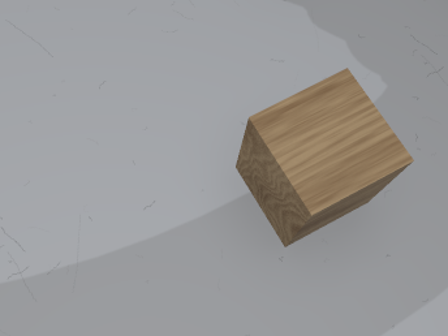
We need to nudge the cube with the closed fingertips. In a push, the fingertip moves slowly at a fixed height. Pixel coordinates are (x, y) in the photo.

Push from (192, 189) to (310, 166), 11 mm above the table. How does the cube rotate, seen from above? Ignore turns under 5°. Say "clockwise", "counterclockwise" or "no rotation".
clockwise
